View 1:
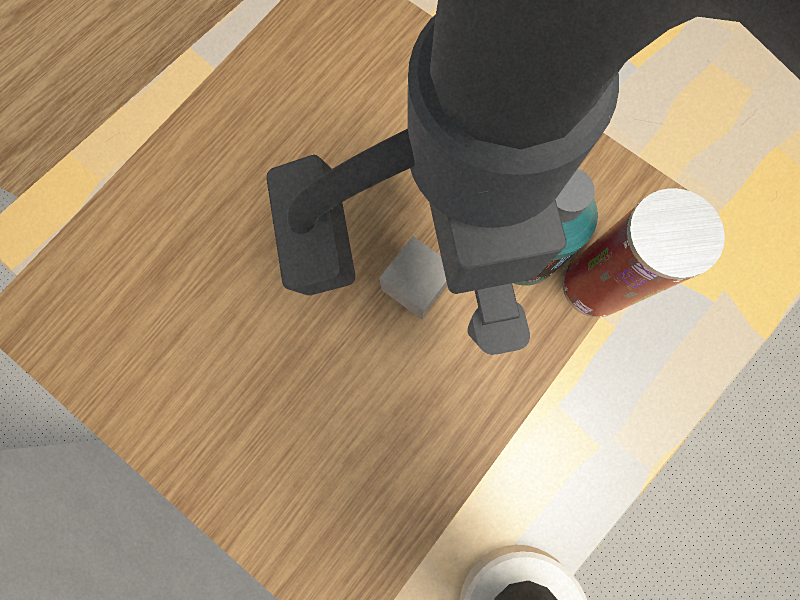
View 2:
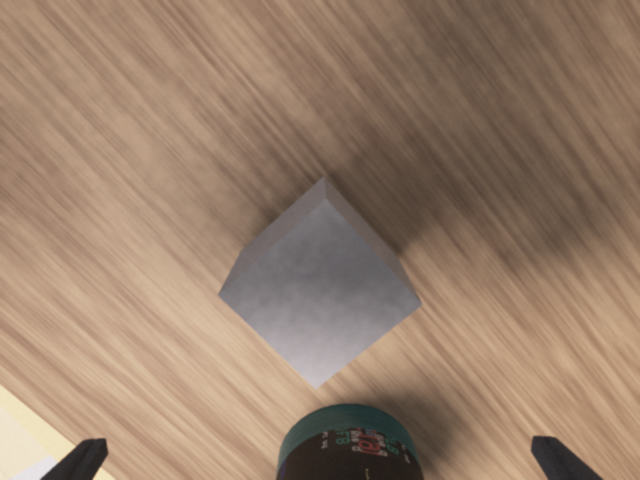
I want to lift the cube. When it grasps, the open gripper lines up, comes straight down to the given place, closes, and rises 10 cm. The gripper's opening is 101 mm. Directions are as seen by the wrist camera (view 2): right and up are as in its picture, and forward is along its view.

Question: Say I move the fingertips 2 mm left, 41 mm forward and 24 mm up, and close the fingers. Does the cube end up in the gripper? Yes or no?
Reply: No

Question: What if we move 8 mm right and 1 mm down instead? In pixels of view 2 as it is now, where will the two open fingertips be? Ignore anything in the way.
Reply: [140, 449] and [562, 446]

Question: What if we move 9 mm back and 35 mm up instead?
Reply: [89, 302] and [549, 300]

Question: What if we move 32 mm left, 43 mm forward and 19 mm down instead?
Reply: [71, 446] and [376, 444]
